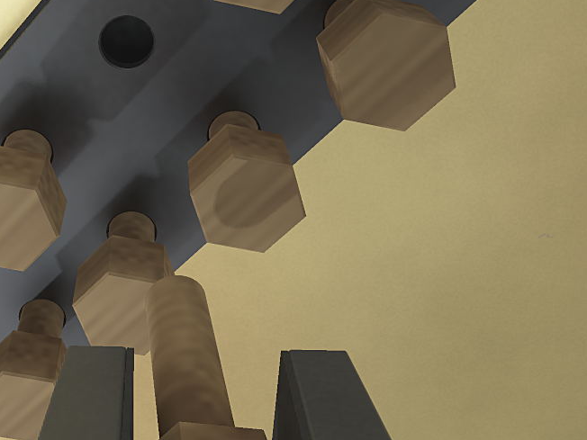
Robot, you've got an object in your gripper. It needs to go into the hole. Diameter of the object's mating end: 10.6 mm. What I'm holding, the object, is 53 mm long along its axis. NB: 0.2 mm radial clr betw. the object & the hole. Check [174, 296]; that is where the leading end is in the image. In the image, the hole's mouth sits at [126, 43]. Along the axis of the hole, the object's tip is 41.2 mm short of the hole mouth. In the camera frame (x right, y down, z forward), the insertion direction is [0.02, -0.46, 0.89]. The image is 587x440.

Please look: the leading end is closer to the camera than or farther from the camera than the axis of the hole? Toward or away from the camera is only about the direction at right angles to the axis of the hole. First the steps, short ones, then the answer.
Leading end at [174, 296], hole at [126, 43]
Gap along the axis ≈ 41.2 mm
Pushed straight in, it lands at [171, 183]
Its miss has a component of 138.9 px farther from the camera
Scale that way ≈ 4.32 px/mm
Offset = 138.9 / 4.32 = 32.2 mm
Answer: farther
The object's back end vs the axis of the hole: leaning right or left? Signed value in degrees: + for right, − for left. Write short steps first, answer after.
Leading end at [174, 296]
30 mm back along its center line: [196, 425]
If it were straight, that would be at [178, 426]
The difference has a component of 17.3 px right
At about 7.16 px/mm, that's 17.3 / 7.16 = 2.4 mm
Its back end leans asin(2.4 / 30) = 5° that way, so its leading end points left
Answer: 5
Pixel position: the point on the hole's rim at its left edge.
[100, 42]
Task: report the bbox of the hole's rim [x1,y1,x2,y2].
[100, 17, 153, 68]
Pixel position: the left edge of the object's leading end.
[151, 296]
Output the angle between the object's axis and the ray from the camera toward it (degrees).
37
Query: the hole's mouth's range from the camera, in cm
15.7 cm
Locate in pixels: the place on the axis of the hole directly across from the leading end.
[116, 126]
